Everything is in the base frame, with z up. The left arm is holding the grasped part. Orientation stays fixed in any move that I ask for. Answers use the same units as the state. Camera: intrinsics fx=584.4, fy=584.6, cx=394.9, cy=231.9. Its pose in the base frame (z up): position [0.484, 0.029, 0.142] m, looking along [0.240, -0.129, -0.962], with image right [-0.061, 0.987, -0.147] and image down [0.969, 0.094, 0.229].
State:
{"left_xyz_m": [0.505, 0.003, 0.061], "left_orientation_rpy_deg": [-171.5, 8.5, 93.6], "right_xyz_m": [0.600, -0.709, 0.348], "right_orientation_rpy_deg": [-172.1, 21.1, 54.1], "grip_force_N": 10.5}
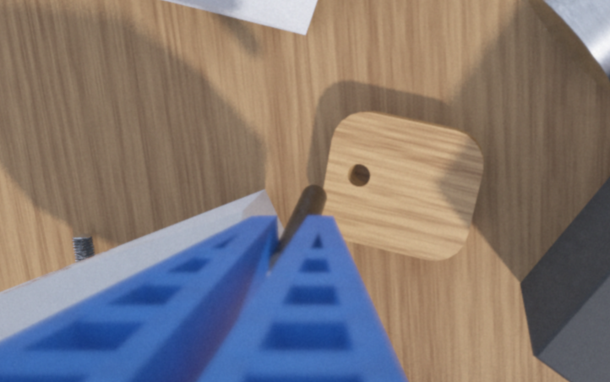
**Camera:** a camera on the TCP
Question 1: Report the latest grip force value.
10.5 N

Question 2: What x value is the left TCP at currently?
0.505

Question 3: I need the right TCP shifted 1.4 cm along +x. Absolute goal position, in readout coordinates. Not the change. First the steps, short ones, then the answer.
Now at [0.600, -0.709, 0.348]
Move by [0.014, 0.000, 0.000]
x: 0.600 + 0.014 = 0.614
y: -0.709 + 0.000 = -0.709
z: 0.348 + 0.000 = 0.348
=> [0.614, -0.709, 0.348]

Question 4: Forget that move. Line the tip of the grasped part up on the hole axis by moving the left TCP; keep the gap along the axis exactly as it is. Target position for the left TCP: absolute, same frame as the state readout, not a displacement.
[0.505, 0.005, 0.061]
